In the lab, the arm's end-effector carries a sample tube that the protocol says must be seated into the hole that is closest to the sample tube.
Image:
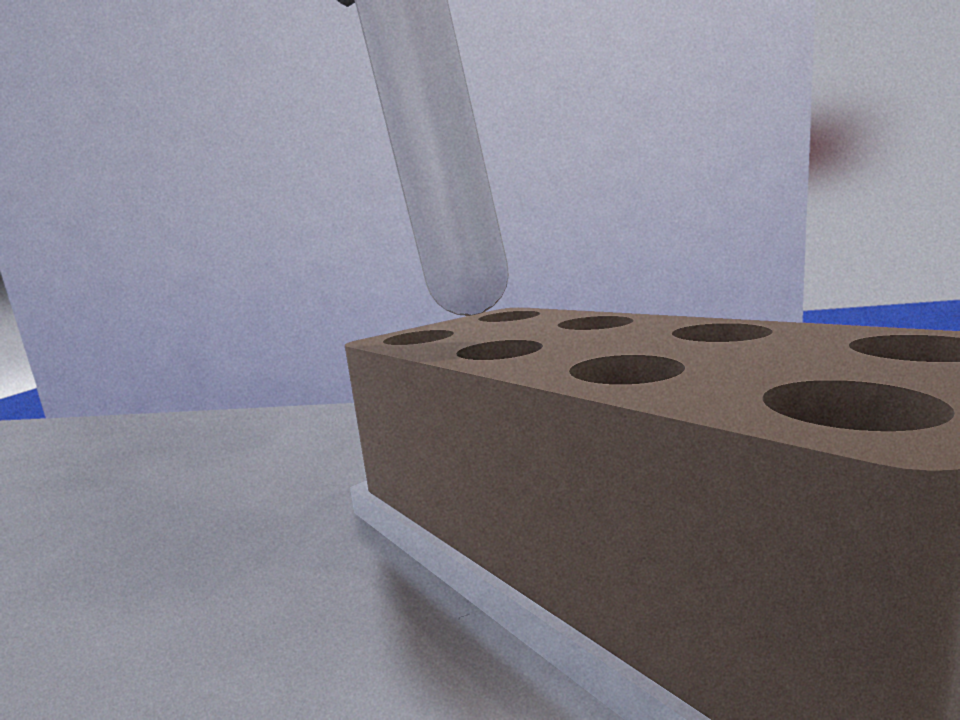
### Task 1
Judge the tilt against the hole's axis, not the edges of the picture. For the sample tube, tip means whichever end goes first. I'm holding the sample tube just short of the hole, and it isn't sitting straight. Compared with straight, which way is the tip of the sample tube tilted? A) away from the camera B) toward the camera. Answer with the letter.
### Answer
B
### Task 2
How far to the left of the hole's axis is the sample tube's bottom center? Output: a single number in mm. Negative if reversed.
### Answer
6.0
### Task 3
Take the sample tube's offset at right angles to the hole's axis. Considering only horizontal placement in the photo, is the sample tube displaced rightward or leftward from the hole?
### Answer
It's displaced leftward.
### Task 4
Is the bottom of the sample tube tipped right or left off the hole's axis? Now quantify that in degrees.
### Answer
right, 7.6 degrees
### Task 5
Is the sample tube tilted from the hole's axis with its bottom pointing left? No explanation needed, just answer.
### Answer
no
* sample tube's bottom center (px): x=476, y=314
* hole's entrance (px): x=499, y=349
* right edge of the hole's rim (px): x=542, y=344
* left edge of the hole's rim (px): x=456, y=353
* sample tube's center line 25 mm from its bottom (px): x=457, y=233
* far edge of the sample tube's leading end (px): x=476, y=313
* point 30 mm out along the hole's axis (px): x=489, y=250
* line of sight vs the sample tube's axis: 87.1 degrees
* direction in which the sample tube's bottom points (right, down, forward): [0.23, 0.96, 0.14]
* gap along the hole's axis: 11.2 mm
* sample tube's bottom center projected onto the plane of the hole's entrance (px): x=480, y=349
